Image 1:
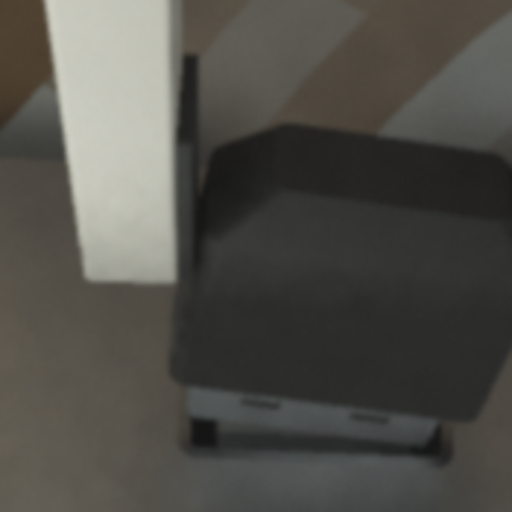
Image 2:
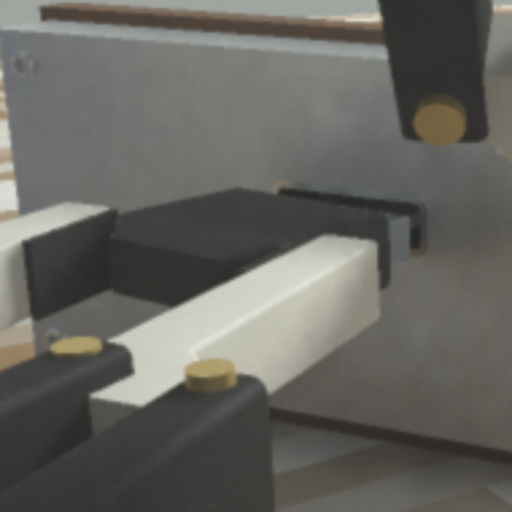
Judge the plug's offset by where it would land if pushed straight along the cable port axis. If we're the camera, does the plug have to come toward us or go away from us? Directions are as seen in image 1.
toward us

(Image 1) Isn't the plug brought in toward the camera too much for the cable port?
No

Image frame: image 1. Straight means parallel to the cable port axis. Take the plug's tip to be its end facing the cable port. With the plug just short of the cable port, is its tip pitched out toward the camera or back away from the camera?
Back away from the camera

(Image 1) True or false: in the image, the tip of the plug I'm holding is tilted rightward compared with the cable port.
False

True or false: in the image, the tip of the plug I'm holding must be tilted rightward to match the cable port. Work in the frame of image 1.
True

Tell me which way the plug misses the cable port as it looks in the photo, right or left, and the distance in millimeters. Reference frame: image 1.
Left, 1.0 millimeters

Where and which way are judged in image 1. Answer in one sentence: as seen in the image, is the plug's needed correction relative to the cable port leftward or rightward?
Its needed correction is rightward.
